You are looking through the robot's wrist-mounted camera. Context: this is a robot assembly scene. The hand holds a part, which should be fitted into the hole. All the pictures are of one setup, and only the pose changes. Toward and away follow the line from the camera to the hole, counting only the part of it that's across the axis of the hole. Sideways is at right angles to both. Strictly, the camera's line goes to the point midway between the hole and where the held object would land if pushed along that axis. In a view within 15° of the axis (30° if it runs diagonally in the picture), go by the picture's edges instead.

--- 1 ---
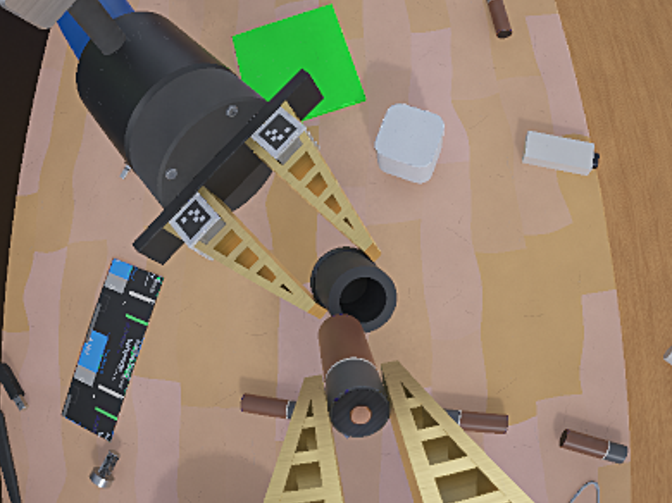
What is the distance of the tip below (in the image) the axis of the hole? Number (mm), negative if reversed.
+10.6
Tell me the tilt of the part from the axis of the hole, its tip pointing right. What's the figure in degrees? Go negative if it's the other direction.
+6.9
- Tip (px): (340, 334)

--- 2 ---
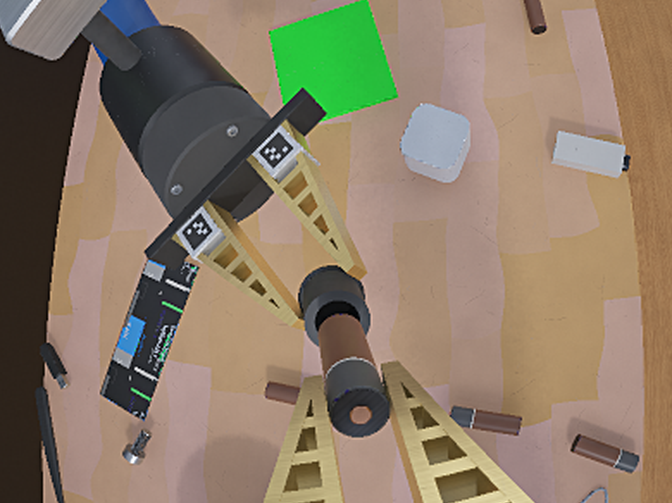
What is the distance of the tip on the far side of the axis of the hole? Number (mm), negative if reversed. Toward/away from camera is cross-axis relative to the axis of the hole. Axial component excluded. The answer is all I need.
0.0
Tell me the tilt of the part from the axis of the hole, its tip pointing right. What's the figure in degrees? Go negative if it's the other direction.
0.0
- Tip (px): (340, 334)

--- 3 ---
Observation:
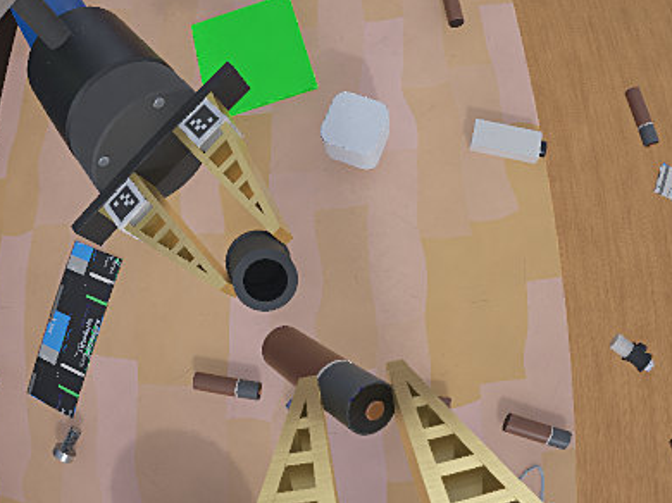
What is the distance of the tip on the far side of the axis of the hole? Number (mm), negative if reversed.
+15.8
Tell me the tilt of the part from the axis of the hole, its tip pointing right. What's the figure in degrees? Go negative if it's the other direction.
-16.4
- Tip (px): (282, 347)

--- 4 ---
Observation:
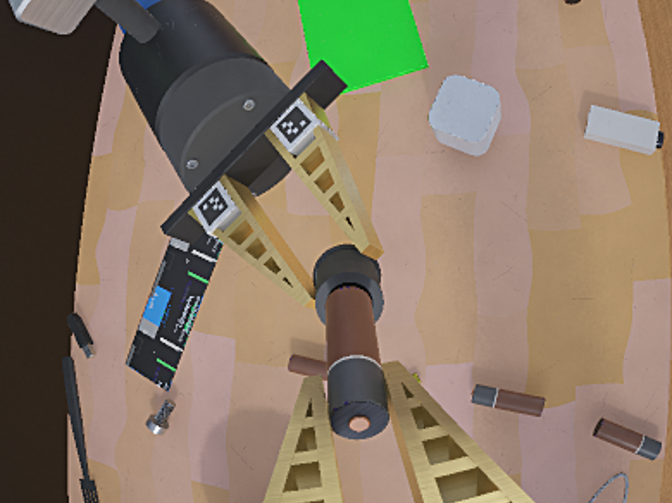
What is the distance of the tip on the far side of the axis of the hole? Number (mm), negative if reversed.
-3.2
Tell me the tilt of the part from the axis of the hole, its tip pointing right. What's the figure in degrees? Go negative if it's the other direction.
0.0
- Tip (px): (348, 305)

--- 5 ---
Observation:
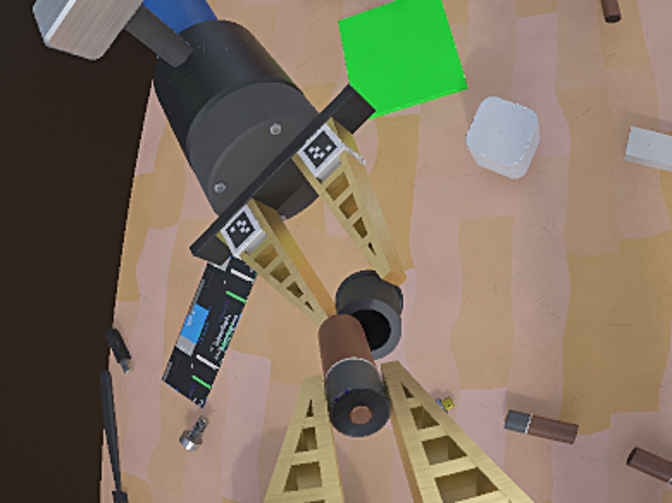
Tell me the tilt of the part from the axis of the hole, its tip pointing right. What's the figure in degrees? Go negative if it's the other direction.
-9.1
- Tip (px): (340, 334)

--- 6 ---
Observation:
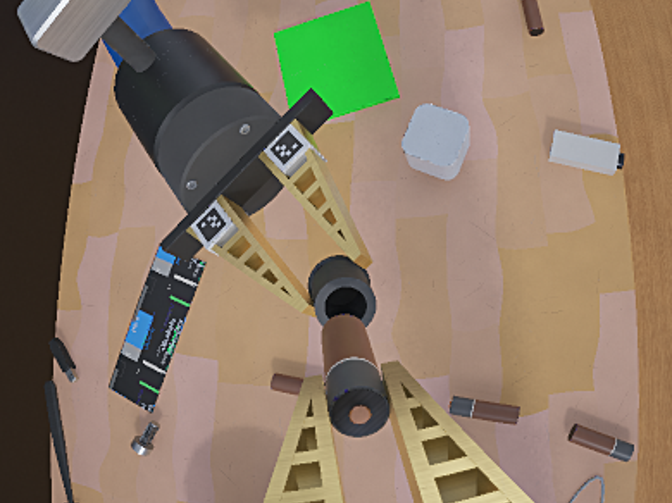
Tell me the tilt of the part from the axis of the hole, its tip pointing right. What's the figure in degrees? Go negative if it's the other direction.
+1.2
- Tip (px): (343, 334)

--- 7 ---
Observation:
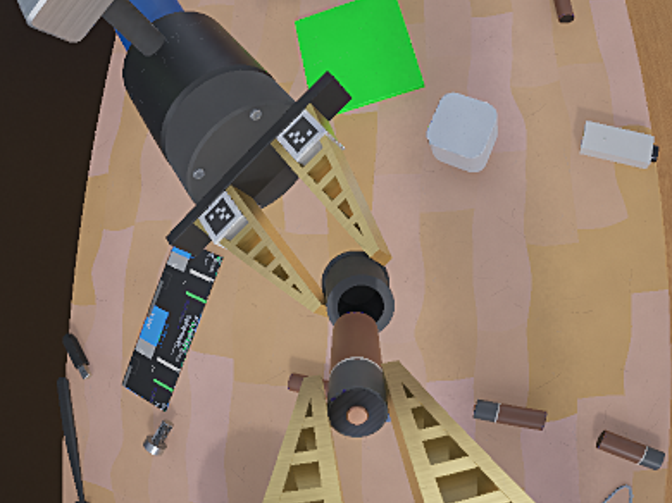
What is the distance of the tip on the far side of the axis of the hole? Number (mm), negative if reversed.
+5.0
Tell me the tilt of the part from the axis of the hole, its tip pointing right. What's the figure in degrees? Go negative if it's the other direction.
+3.2
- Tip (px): (355, 332)

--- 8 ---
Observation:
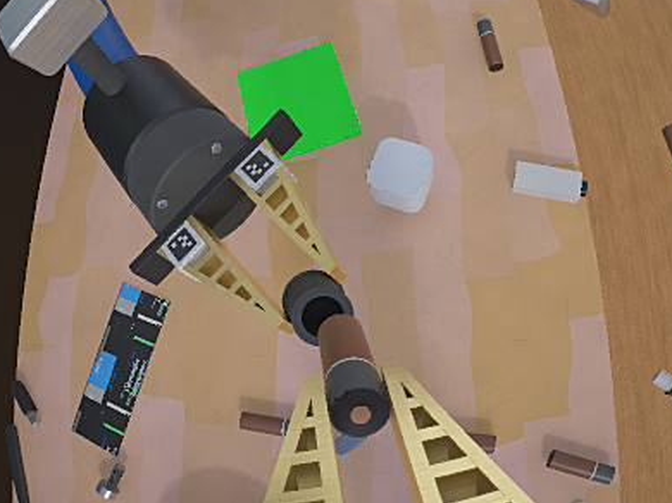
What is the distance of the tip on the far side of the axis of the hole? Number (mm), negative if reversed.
+1.5
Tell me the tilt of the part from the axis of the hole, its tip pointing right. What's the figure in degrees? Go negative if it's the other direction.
+6.9
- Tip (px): (340, 334)
